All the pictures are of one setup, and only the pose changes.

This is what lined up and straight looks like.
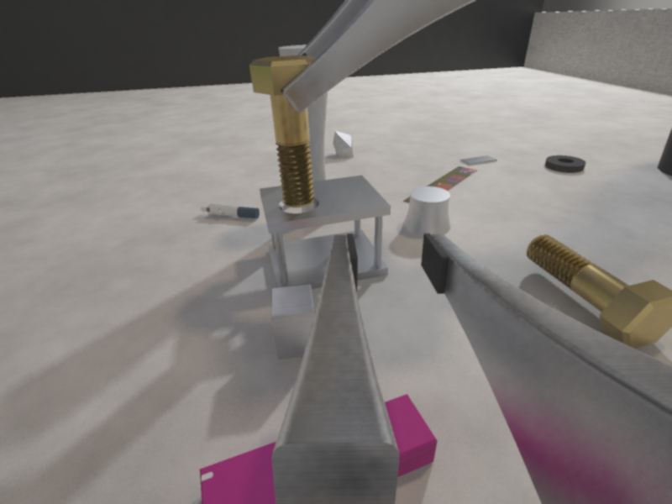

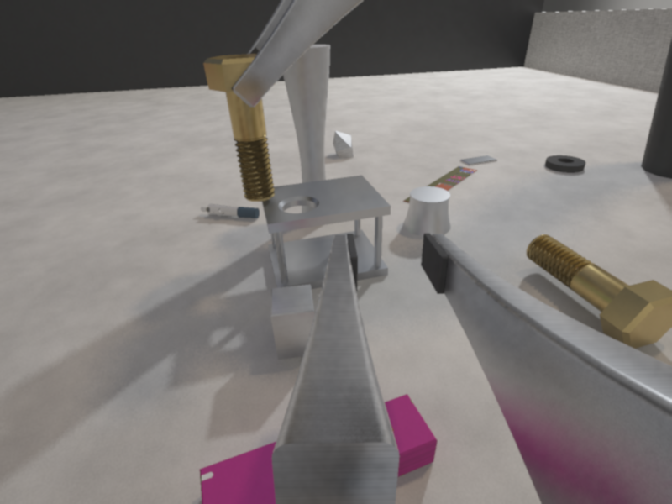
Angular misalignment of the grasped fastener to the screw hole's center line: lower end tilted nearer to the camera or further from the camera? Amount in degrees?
0°
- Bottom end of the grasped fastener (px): [259, 195]
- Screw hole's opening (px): [298, 204]
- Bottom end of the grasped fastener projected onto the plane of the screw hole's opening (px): [260, 200]

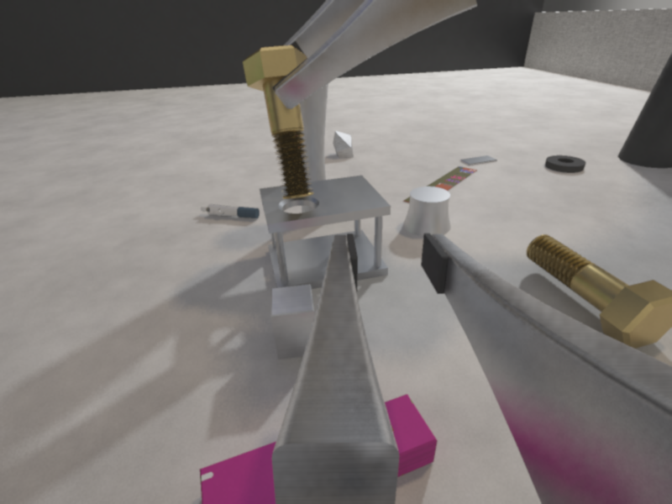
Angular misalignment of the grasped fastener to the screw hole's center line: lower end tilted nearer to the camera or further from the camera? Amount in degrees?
Nearer, 20°
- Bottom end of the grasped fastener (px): [298, 196]
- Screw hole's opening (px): [298, 204]
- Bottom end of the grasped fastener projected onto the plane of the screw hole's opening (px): [299, 207]

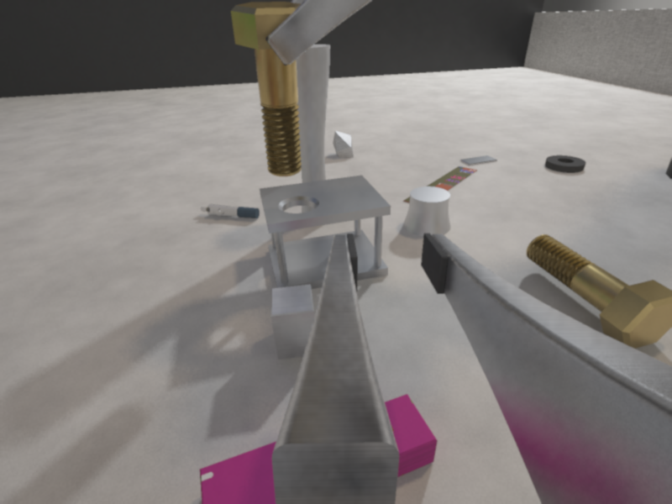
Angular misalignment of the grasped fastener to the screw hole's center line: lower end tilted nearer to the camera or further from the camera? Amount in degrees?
Further, 7°
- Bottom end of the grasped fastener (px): [284, 169]
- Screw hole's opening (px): [298, 204]
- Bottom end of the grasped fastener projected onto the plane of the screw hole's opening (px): [289, 208]

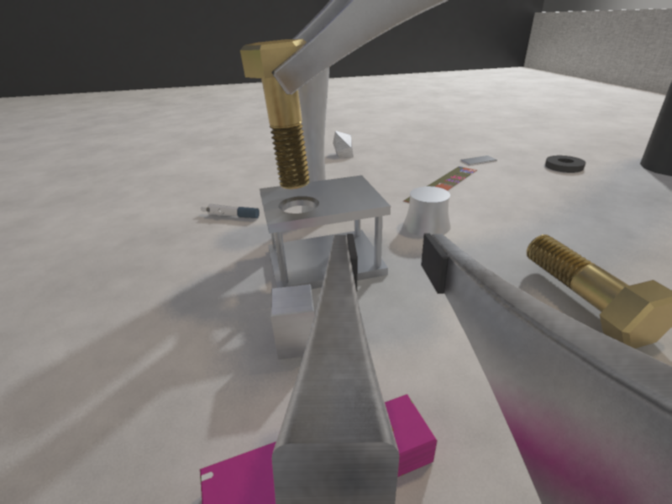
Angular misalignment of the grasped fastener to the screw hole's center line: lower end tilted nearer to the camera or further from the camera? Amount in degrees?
0°
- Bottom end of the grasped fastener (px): [294, 183]
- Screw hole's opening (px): [298, 204]
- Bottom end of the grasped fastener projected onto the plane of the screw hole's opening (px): [296, 196]

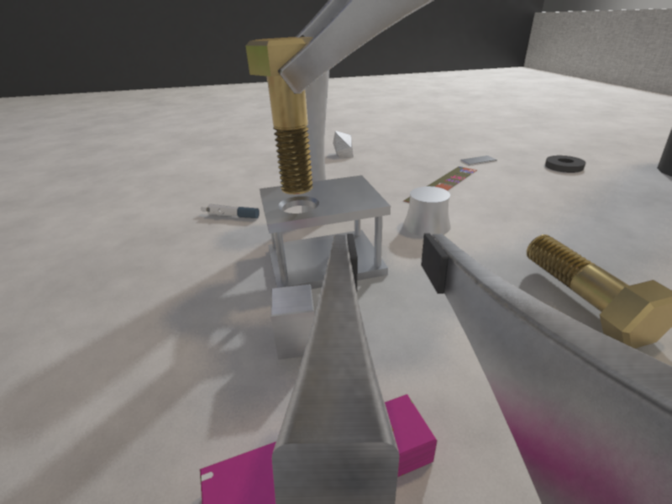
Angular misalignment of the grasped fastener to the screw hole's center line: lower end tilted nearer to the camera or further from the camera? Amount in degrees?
0°
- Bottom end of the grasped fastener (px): [297, 188]
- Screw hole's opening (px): [298, 204]
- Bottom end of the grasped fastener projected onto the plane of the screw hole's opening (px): [298, 204]

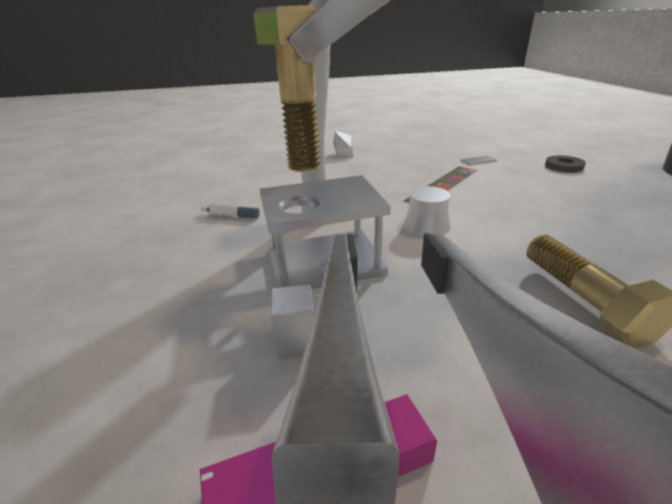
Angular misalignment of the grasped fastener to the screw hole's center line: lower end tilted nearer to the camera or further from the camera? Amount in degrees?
0°
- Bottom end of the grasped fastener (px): [304, 166]
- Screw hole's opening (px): [298, 204]
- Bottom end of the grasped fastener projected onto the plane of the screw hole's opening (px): [307, 203]
